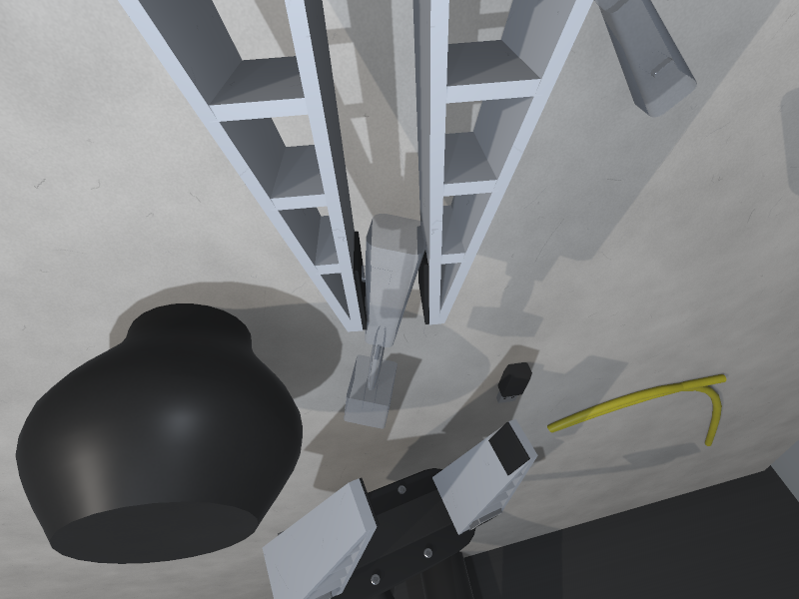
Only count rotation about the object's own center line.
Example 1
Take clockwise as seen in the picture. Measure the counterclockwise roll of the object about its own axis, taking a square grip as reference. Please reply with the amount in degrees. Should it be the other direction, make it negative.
-12.1
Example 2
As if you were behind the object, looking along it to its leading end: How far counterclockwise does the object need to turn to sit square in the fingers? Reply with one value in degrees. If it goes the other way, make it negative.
12.1
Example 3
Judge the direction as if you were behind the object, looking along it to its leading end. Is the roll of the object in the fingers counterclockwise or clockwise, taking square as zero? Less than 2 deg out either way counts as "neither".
clockwise
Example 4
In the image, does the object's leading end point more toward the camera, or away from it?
away
